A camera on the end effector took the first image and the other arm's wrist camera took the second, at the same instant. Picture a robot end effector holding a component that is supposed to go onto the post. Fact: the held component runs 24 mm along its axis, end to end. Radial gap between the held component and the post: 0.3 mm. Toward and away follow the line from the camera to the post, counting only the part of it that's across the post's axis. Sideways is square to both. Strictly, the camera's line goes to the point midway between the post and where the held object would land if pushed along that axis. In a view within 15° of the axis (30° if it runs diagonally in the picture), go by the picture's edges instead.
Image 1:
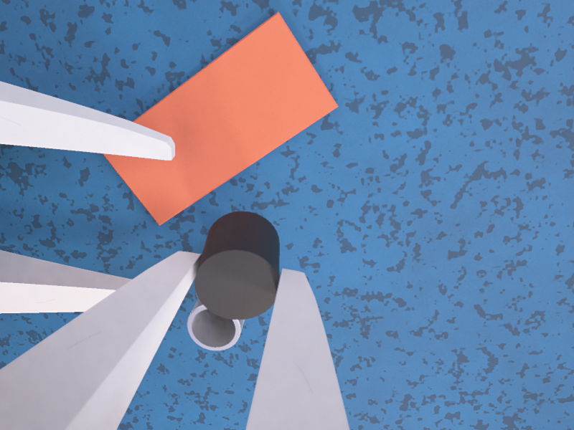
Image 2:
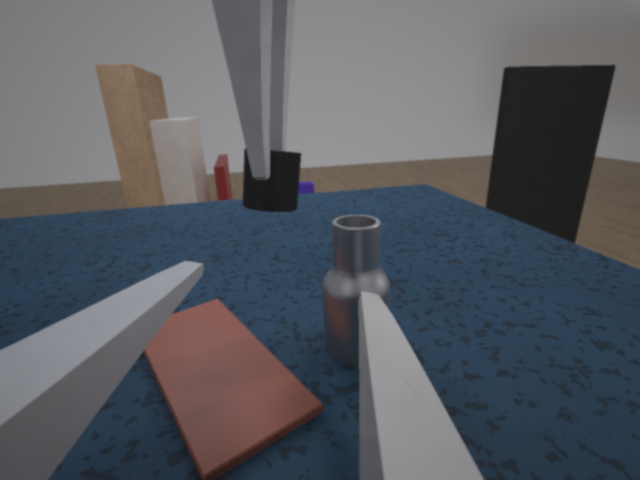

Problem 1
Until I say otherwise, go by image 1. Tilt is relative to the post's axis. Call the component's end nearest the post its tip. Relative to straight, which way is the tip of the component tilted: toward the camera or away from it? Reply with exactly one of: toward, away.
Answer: toward

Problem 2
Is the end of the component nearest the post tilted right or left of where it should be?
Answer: left

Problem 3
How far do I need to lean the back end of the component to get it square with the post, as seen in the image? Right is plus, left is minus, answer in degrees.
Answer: -8°

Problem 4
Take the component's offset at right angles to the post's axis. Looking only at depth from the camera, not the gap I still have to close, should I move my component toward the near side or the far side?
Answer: Toward the far side.
